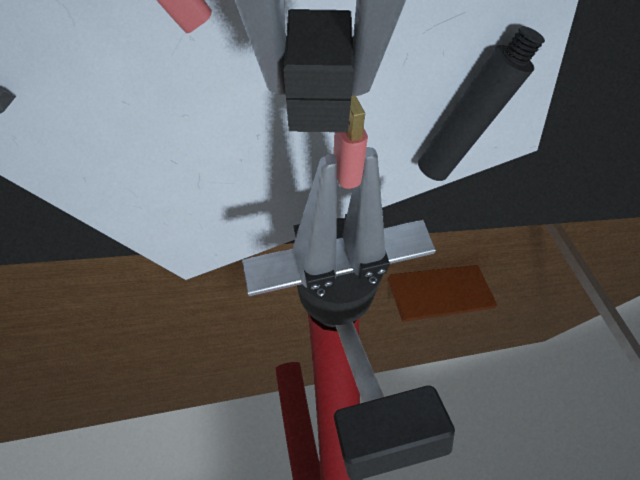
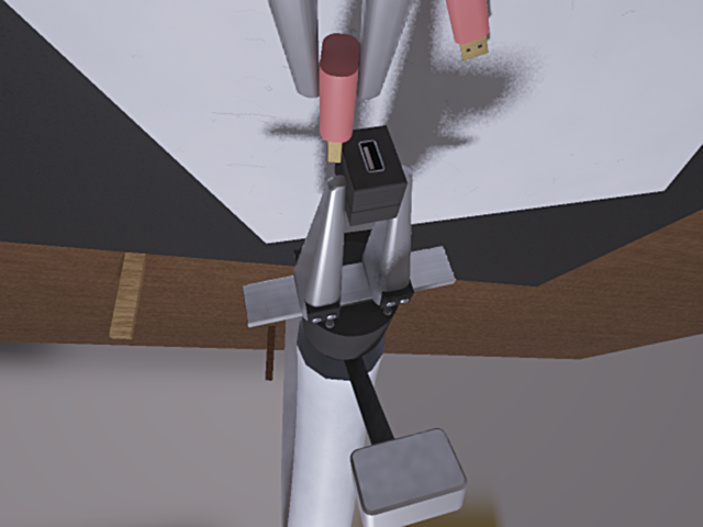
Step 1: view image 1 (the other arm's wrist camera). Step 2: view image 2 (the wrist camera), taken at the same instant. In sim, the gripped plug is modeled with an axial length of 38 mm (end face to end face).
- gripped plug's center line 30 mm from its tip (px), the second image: x=338, y=77

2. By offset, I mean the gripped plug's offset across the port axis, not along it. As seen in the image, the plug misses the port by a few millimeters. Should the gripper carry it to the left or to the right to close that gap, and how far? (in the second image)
To the right, 13 mm

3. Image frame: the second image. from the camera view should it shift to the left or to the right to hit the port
to the right
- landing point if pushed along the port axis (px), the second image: x=335, y=153

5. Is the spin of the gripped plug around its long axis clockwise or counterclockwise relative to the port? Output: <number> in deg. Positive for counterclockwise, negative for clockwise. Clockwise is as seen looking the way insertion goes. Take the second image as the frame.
-17

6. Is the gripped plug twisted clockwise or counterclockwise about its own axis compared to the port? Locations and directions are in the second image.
clockwise
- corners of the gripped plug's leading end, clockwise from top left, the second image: x=330, y=133, x=343, y=134, x=340, y=163, x=327, y=161

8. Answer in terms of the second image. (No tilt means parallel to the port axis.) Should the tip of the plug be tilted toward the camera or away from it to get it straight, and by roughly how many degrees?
Toward the camera, 3°

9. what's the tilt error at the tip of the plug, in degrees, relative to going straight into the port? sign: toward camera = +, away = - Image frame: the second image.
-3°
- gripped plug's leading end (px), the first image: x=353, y=102
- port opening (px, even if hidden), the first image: x=318, y=103
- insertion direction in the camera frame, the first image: [0.01, -0.47, -0.88]
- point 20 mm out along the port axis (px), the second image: x=379, y=112
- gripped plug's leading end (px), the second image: x=335, y=148
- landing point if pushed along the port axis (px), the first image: x=354, y=96

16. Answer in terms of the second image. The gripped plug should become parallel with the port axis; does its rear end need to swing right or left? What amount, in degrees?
0°
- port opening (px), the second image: x=371, y=156
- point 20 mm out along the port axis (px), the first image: x=318, y=144

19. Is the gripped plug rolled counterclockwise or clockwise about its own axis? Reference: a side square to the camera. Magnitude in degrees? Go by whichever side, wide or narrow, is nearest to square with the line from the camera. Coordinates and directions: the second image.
clockwise, 2°
